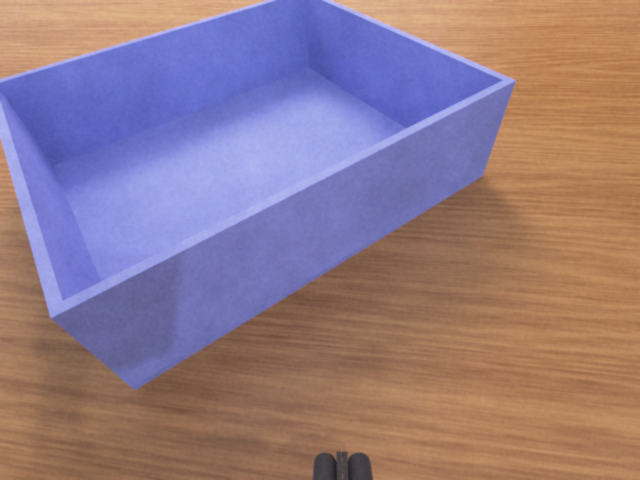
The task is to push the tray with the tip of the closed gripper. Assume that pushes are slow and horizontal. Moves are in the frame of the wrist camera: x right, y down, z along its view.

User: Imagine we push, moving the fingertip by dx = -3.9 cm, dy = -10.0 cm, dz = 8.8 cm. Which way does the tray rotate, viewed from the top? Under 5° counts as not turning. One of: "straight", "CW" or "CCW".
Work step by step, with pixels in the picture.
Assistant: The push goes from (342, 466) to (261, 184).
In the picture, it goes mostly up.
The center of mass is at (248, 146). Projected to the push's height, it's at (250, 156).
The push's line passes through the center of mass.
Pushing up, through the center of mass, slides it with almost no turn.
Answer: straight

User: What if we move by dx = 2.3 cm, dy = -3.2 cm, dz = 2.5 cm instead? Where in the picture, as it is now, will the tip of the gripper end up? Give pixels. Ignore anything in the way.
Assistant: (400, 341)

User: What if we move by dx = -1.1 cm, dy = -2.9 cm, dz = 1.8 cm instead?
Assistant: (308, 357)
